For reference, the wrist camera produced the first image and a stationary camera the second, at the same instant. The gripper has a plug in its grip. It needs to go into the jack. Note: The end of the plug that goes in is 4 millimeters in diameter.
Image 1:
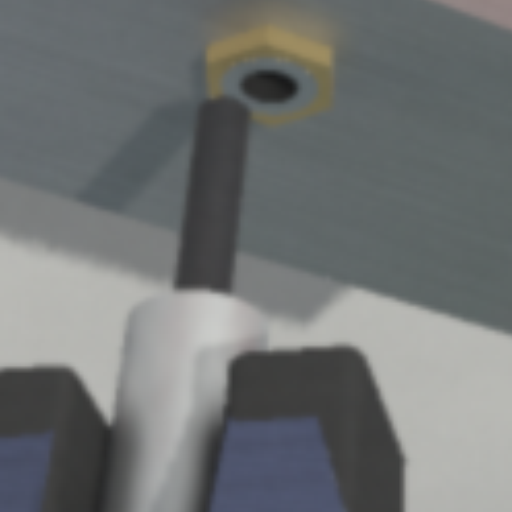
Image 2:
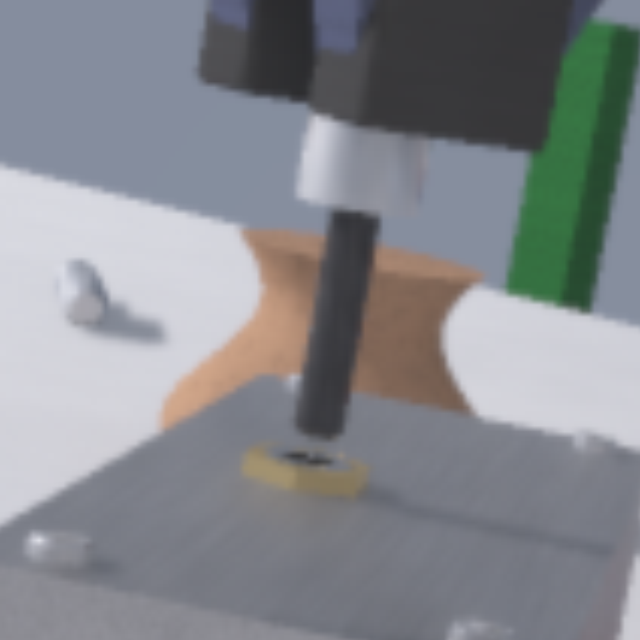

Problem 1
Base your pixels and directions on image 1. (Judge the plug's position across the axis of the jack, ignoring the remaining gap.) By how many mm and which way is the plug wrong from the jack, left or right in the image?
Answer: 3 mm left
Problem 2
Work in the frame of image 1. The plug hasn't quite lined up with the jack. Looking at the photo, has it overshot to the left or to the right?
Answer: It has overshot to the left.
